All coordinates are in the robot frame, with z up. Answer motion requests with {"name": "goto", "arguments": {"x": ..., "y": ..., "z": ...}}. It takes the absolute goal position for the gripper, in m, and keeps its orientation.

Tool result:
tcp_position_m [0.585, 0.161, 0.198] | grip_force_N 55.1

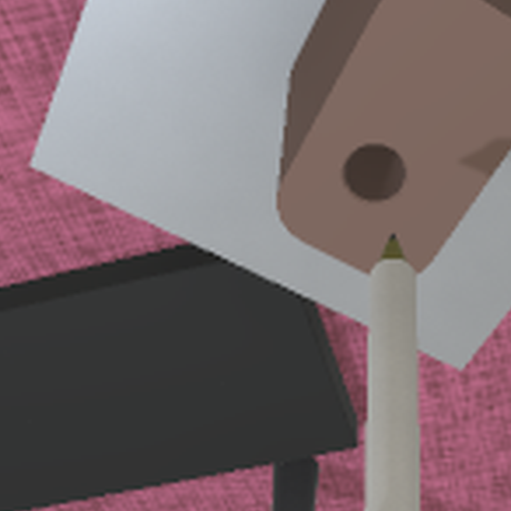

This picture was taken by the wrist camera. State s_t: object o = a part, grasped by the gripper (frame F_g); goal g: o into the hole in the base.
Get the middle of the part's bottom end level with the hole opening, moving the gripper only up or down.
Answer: {"name": "goto", "arguments": {"x": 0.585, "y": 0.161, "z": 0.176}}
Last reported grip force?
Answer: 55.1 N
